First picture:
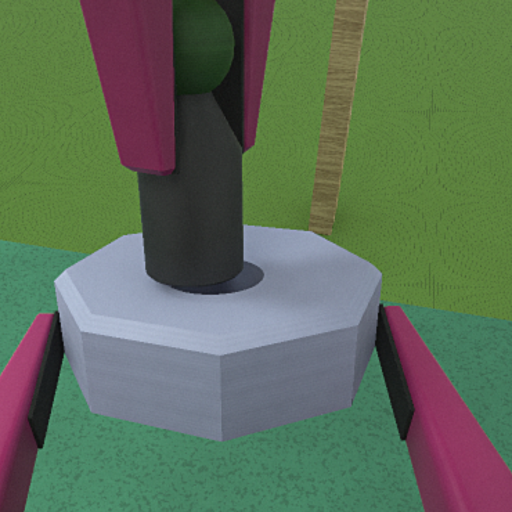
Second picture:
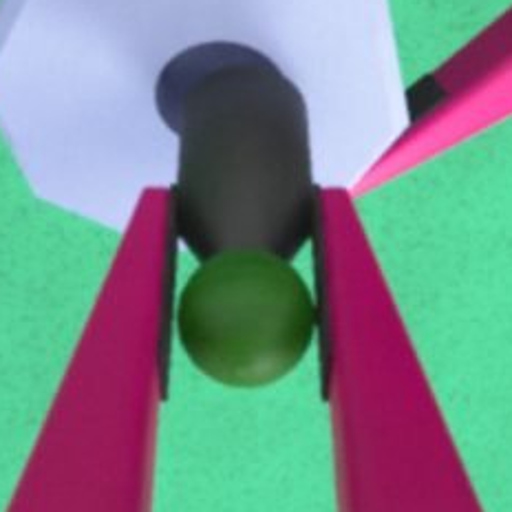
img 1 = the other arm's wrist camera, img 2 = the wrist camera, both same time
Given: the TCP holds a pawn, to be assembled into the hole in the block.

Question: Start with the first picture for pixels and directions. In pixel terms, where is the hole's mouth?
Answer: (213, 274)
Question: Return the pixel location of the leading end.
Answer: (195, 270)
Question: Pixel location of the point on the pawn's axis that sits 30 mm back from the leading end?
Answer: (184, 71)
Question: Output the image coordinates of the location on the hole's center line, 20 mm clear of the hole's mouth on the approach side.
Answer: (210, 151)
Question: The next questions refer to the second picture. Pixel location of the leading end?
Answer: (244, 114)
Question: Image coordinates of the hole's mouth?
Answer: (221, 97)
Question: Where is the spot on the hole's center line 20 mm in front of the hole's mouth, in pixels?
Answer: (218, 206)
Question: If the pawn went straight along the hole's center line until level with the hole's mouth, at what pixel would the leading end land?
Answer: (244, 107)
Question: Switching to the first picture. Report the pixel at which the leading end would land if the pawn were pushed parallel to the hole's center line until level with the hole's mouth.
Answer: (195, 278)
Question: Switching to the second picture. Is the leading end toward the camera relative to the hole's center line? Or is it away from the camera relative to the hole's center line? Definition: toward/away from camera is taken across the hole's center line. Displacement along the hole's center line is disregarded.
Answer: away
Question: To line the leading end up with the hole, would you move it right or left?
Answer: left
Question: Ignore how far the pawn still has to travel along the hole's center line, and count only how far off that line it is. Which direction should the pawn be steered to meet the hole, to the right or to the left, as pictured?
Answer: It should be steered to the left.
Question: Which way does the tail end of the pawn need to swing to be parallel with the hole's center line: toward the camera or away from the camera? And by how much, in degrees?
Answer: toward, 0.6°
